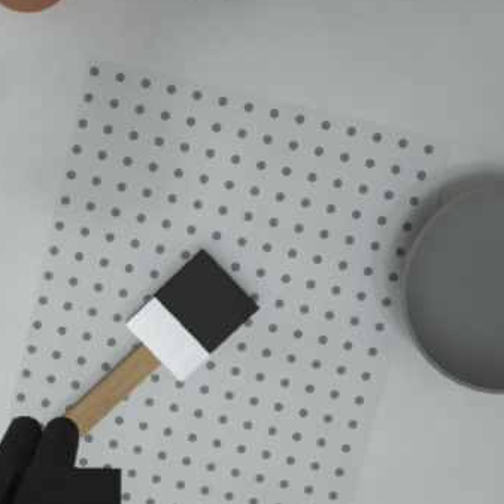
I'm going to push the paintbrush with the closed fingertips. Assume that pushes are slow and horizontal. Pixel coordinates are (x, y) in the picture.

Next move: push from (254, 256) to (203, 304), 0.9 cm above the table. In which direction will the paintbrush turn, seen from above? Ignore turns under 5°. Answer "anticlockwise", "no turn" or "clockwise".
no turn
